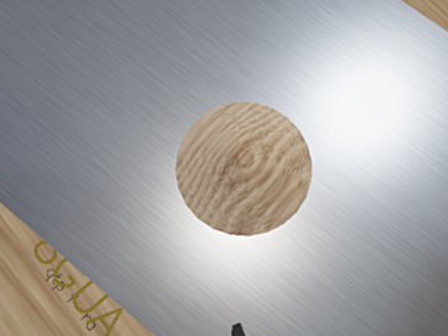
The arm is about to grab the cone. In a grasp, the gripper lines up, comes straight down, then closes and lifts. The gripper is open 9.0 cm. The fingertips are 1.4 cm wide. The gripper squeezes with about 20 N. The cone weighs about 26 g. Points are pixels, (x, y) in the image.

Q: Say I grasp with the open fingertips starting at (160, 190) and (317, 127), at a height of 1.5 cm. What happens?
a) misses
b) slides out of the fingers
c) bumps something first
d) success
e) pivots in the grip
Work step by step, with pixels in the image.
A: Way in: clear.
The fingers overlap it by 0.9 cm from their tips.
They meet a corner or a slope.
That's too steep for friction to hold.
Answer: b
